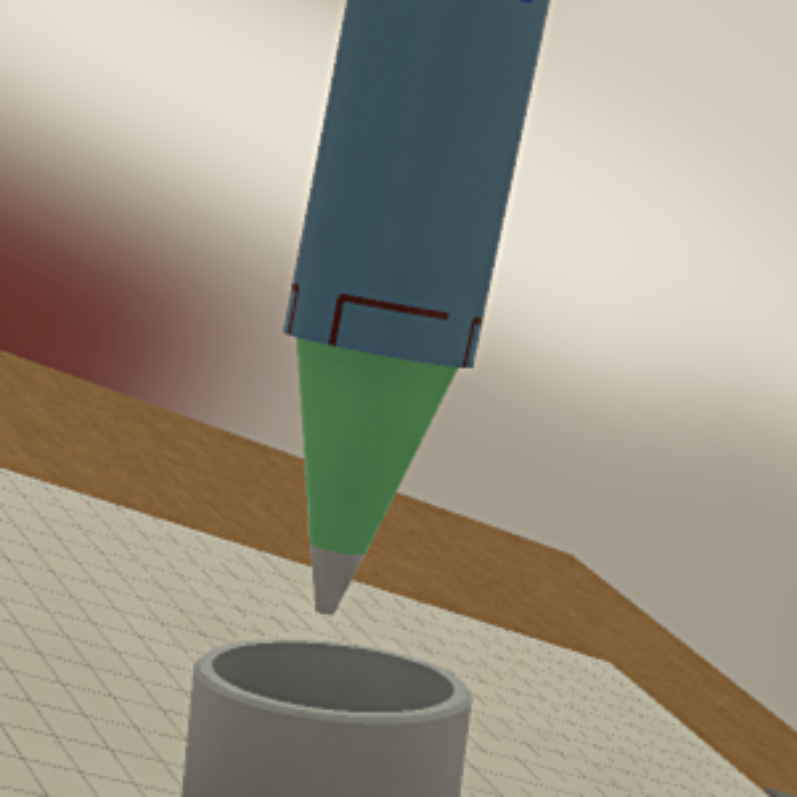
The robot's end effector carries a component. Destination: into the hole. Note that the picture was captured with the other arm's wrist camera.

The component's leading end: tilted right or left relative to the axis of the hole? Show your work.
Leading end at [324, 612]
30 mm back along its center line: [407, 199]
If it were straight, that would be at [369, 194]
The difference has a component of 38.8 px right
At about 14.46 px/mm, that's 38.8 / 14.46 = 2.7 mm
Its tail end leans asin(2.7 / 30) = 5° that way, so its leading end points left
Final answer: Left
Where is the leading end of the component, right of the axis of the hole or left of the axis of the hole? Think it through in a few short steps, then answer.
Leading end at [324, 612], hole at [332, 675]
Gap along the axis ≈ 6.1 mm
Pushed straight in, it lands at [315, 693]
Its miss has a component of 14.5 px left
Scale that way ≈ 13.45 px/mm
Offset = 14.5 / 13.45 = 1.1 mm
Final answer: Left
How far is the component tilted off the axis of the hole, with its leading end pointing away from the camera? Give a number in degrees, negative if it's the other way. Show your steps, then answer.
If it were straight, the component would be seen about 76° from end-on
It's seen about 80° from end-on
Its tail end leans 80 - 76 = 4° away from the camera, so its leading end points toward the camera
Final answer: -4
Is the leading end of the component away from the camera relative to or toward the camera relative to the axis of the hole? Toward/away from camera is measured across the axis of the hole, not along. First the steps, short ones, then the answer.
Leading end at [324, 612], hole at [332, 675]
Gap along the axis ≈ 6.1 mm
Pushed straight in, it lands at [315, 693]
Its miss has a component of 19.7 px toward the camera
Scale that way ≈ 3.65 px/mm
Offset = 19.7 / 3.65 = 5.4 mm
Final answer: Toward
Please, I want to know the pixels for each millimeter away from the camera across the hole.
3.5
